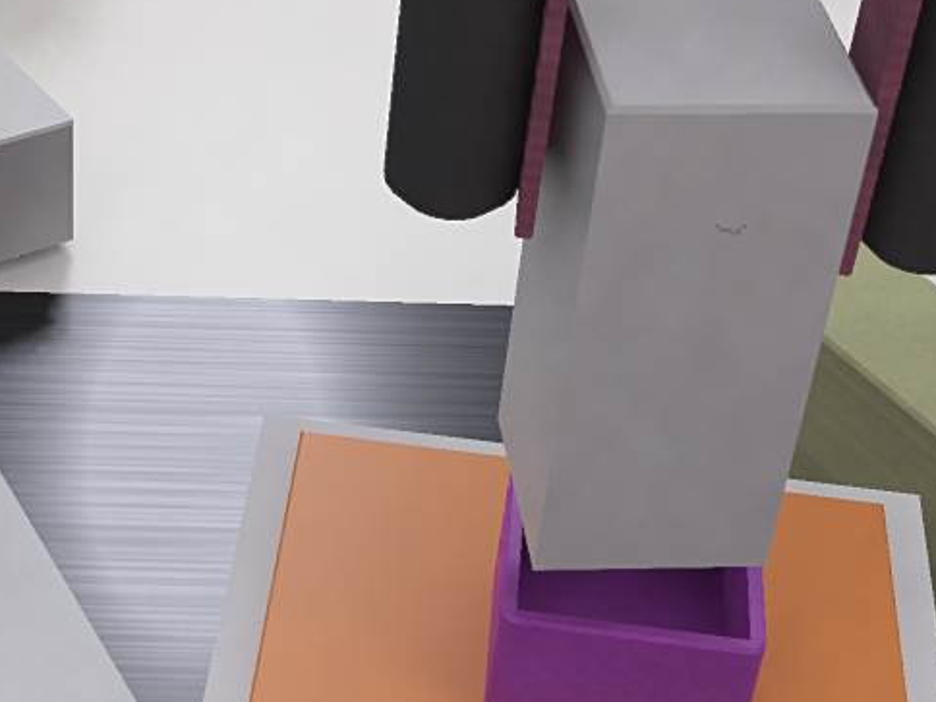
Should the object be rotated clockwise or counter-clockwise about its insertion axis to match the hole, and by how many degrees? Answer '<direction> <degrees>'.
clockwise 11.8
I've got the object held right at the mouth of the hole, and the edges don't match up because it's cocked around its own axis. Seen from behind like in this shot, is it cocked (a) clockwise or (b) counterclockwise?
b
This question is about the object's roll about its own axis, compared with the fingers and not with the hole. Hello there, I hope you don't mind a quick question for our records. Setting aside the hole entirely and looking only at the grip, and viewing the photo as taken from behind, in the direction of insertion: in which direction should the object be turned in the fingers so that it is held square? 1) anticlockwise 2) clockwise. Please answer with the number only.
2
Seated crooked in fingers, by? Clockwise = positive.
-11.8°
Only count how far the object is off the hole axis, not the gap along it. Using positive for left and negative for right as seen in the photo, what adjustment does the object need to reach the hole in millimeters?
-1.7 mm
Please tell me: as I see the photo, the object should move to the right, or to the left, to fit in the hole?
To the right
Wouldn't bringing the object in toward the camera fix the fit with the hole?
No
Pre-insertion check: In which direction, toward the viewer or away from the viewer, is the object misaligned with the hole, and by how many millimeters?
Toward the viewer, 2.0 mm
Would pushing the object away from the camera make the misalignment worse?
No
